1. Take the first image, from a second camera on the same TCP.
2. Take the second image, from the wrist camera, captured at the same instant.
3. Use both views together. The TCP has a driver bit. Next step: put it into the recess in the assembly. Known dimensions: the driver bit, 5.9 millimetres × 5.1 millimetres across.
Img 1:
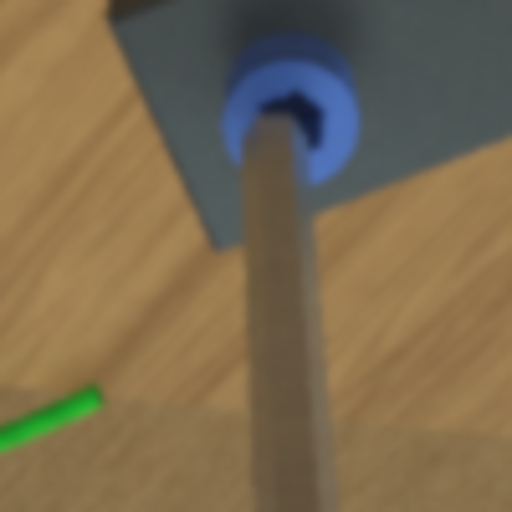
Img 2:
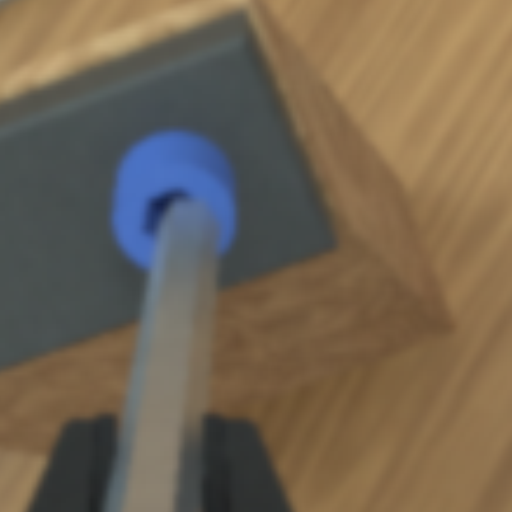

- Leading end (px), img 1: (273, 138)
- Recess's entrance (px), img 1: (290, 125)
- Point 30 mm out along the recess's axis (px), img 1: (296, 265)
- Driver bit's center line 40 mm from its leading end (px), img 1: (291, 432)
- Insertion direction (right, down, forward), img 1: [-0.02, -0.28, 0.96]
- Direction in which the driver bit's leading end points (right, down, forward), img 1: [-0.05, -0.46, 0.89]
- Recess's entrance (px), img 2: (174, 219)
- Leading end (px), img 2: (190, 224)
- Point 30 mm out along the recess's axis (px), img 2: (169, 367)
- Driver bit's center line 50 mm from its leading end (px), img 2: (169, 385)
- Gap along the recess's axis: 2.0 mm
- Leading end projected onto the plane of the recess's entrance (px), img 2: (190, 215)
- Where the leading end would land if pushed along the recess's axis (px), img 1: (273, 129)
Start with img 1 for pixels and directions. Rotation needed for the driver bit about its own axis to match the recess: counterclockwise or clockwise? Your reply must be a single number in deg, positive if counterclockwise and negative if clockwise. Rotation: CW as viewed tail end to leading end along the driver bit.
23
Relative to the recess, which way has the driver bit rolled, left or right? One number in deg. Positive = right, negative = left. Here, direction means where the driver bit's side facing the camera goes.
23
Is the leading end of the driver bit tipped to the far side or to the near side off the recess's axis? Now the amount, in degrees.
Near side, 11 deg
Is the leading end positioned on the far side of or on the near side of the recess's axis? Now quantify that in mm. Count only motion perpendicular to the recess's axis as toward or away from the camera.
Far side, 0.4 mm
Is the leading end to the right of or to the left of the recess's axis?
Left
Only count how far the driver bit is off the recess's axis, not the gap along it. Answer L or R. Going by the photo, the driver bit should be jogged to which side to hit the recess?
R
